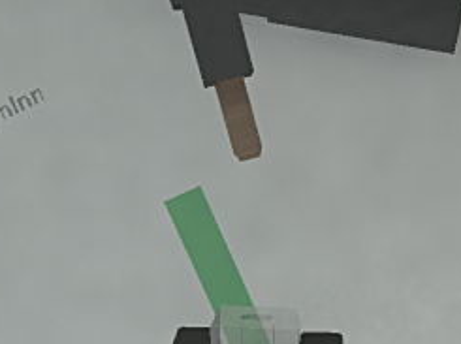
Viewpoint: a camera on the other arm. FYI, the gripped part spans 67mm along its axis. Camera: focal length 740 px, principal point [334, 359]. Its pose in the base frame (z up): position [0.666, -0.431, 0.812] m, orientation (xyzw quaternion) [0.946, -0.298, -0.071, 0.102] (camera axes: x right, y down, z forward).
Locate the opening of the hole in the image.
[257, 317]
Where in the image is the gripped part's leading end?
[250, 159]
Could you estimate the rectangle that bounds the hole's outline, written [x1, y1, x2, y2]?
[241, 314, 273, 320]
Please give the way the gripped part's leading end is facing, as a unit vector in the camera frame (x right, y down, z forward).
[0.24, 0.93, 0.29]
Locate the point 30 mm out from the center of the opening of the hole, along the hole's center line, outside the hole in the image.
[258, 141]
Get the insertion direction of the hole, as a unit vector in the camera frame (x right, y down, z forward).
[-0.04, 0.93, 0.37]
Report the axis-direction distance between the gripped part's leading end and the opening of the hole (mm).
26.2 mm
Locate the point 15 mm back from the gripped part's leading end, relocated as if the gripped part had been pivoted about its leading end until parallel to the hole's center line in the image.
[250, 66]
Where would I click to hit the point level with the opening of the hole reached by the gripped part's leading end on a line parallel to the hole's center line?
[250, 303]
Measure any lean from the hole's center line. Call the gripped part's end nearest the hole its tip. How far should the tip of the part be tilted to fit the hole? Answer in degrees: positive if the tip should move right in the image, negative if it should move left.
-16°
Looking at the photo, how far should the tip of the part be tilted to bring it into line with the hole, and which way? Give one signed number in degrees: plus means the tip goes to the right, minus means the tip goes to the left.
-16°
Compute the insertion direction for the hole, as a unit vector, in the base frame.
[-0.62, -0.77, -0.13]
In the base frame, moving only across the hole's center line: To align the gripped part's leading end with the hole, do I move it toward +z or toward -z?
+z
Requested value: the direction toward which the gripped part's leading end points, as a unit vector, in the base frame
[-0.37, -0.93, -0.08]
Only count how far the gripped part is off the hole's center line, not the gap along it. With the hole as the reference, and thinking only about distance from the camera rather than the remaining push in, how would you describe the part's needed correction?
Closer to the camera
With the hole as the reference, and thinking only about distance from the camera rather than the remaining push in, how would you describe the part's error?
Further from the camera than the target
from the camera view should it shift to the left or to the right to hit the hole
to the right
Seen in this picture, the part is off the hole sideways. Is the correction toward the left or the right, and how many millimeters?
Toward the right, 1.3 mm
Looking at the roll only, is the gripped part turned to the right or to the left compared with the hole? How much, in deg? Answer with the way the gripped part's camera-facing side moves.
Hard to tell from this view: somewhere between 1 deg right and 31 deg right. I'd look again from closer, or from another side.
